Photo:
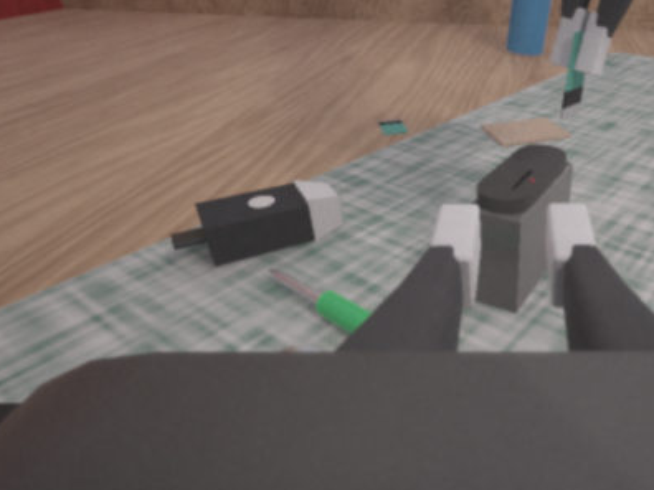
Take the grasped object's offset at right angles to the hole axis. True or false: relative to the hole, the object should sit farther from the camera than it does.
False
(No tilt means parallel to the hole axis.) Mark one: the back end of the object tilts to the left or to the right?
right
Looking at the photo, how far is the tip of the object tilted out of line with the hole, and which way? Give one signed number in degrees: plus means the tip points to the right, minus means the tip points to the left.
-5°
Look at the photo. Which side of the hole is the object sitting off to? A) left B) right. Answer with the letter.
B
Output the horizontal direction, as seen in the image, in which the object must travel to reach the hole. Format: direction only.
left
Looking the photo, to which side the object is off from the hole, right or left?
Right
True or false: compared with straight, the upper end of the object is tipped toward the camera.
False
